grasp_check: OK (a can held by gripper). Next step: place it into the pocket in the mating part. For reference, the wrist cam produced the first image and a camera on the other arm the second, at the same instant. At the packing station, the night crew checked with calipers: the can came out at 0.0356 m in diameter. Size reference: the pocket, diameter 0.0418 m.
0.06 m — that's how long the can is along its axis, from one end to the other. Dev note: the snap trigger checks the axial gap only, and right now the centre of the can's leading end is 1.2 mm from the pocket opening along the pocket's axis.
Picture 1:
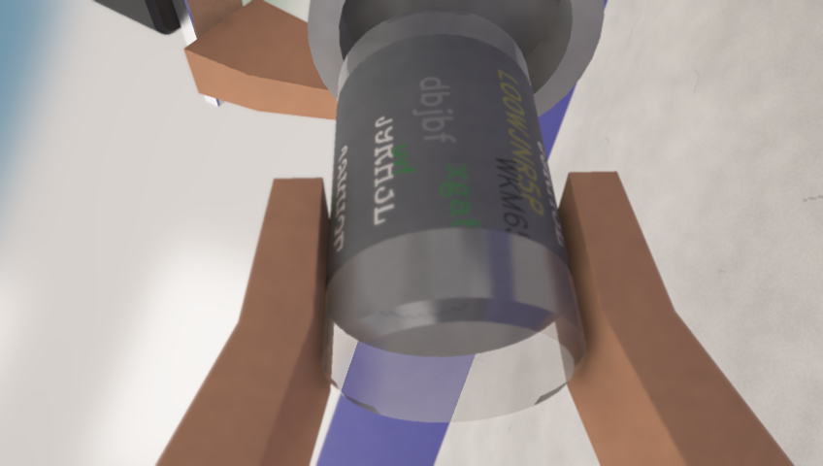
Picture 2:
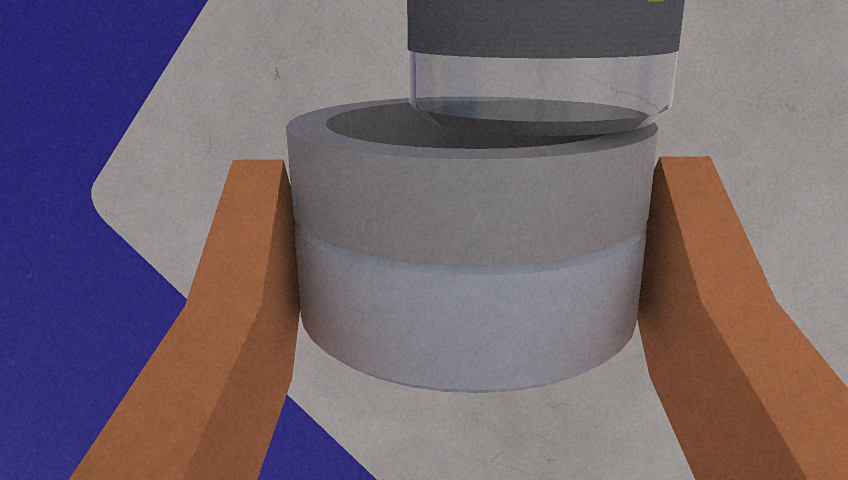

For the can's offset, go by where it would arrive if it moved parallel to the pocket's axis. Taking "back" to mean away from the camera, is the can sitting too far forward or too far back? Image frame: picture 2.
too far forward
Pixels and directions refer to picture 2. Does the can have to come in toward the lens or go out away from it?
out
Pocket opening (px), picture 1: [455, 40]
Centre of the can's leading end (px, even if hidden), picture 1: [432, 84]
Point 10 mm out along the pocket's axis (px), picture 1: [459, 76]
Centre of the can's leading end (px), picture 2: [535, 114]
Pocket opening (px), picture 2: [468, 119]
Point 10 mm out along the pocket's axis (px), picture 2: [470, 48]
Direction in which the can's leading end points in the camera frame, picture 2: [0.01, 0.94, 0.34]
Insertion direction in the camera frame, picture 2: [0.01, 0.94, 0.34]
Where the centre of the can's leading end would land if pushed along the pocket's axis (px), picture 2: [535, 123]
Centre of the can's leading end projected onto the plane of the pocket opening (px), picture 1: [432, 80]
